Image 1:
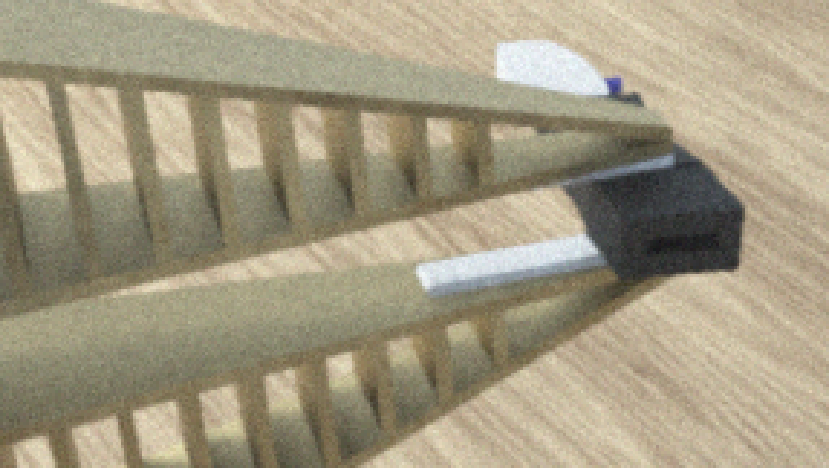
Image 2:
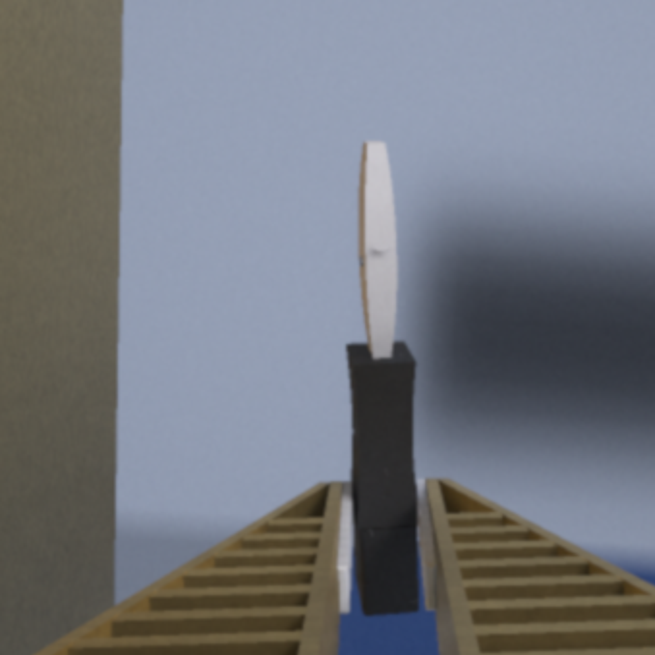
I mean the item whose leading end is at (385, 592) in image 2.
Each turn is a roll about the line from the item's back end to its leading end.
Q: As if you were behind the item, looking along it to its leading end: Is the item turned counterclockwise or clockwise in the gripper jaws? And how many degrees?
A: counterclockwise, 6°

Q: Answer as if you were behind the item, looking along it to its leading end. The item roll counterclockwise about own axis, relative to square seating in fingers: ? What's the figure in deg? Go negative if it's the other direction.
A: 6

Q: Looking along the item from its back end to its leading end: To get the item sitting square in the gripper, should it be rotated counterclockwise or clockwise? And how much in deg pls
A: clockwise, 6°

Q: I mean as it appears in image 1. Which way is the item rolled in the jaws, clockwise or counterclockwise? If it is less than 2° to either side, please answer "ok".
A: clockwise
